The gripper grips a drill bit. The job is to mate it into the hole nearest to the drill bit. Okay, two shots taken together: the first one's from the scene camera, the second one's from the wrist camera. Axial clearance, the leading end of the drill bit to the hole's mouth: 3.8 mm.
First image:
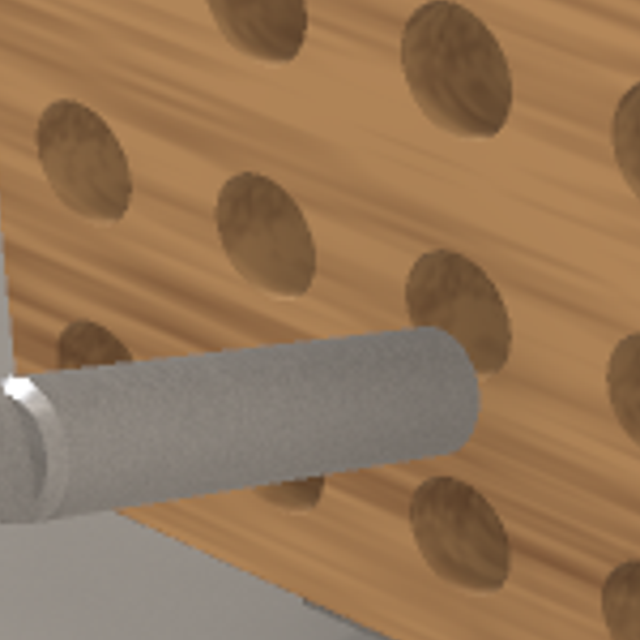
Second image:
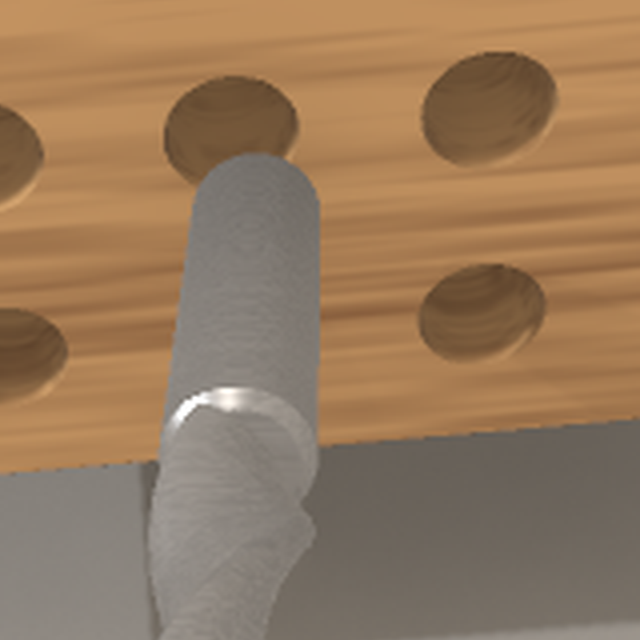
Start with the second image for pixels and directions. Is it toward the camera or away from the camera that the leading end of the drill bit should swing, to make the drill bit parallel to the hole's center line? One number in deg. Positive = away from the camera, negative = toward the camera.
-14

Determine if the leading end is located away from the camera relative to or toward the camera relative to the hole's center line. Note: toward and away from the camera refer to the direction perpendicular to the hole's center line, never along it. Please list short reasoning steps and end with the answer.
The second image: leading end at (256, 209), hole at (231, 135)
The first image: leading end at (442, 389), hole at (458, 315)
Let g be the gap along the axis, d the offset away from the second image's camera, and s the offset to the right in the second image
s ≈ 1.2 mm
In the second image it looks 6.1 mm out along the axis: 0.56 g + 0.83 d = 6.1
In the first image it looks 4.6 mm across the axis (down is positive): 0.83 d + 0.56 s = 4.6
Solving: g = 3.9 mm, d = 4.7 mm
Final answer: Away

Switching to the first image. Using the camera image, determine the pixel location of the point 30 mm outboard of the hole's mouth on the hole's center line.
(195, 451)

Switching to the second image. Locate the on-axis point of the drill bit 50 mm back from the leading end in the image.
(233, 523)

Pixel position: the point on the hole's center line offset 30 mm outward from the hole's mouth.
(263, 374)

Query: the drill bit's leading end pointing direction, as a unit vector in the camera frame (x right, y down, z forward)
[0.10, -0.51, 0.85]

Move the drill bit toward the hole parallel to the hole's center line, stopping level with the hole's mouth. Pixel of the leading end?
(252, 182)

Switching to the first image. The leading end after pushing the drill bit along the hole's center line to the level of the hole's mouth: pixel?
(472, 373)
